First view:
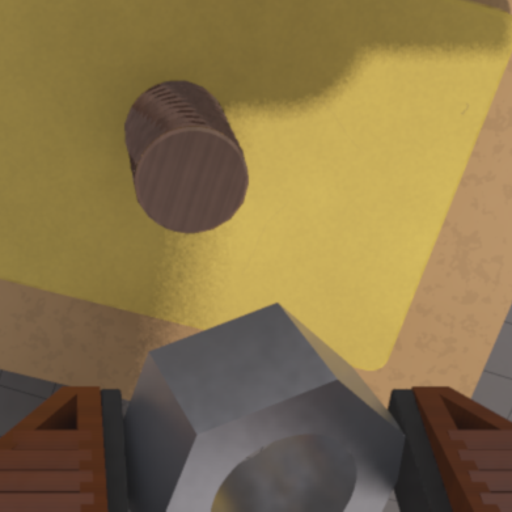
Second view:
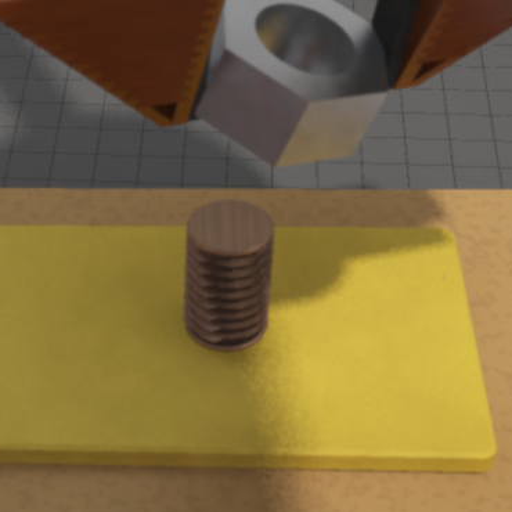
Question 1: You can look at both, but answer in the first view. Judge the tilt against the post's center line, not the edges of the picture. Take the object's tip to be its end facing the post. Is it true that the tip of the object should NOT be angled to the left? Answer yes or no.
yes

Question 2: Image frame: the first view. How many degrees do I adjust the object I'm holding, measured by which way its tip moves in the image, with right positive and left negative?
13°

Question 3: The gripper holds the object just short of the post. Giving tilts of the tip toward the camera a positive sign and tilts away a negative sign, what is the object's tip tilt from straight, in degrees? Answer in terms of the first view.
+14°

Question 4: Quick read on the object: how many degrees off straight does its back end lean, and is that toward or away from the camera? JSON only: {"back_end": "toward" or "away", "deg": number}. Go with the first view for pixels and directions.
{"back_end": "away", "deg": 14}

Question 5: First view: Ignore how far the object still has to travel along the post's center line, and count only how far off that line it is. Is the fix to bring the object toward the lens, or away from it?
Toward the lens, 14 mm.

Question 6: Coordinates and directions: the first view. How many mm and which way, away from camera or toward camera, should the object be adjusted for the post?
14 mm toward the camera.
